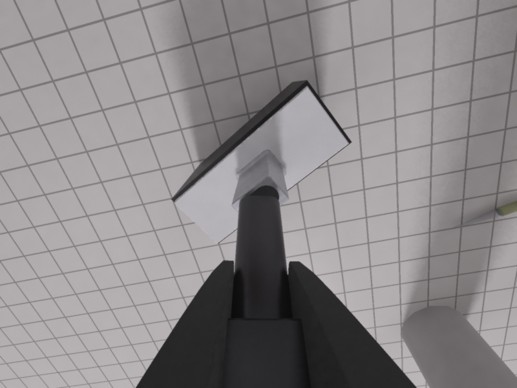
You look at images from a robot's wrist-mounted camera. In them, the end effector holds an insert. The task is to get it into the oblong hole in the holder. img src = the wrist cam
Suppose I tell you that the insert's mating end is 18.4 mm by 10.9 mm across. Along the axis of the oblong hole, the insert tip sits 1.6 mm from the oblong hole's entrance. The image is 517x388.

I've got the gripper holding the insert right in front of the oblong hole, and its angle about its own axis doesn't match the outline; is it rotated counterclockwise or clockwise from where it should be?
It's rotated 43° clockwise from where it should be.
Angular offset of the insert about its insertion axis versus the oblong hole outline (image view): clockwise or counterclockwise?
clockwise
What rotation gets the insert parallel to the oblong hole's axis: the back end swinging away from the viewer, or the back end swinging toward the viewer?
Toward
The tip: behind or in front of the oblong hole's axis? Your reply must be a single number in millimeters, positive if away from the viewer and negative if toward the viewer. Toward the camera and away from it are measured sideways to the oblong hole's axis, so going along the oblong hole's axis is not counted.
0
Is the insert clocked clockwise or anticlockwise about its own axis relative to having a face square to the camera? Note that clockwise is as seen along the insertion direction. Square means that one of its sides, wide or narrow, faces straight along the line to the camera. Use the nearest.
Clockwise
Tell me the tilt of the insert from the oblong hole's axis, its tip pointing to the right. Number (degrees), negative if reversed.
-2
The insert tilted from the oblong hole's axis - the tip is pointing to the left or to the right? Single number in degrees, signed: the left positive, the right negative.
2
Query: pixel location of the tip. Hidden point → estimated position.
(259, 204)
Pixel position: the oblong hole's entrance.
(260, 202)
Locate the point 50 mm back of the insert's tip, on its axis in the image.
(261, 312)
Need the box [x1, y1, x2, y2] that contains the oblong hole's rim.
[241, 185, 279, 218]
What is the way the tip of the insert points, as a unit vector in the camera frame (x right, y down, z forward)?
[-0.01, -0.62, 0.78]
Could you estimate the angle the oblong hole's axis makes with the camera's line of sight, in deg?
24°
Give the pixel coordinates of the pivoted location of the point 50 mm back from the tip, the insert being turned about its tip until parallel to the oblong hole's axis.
(256, 280)
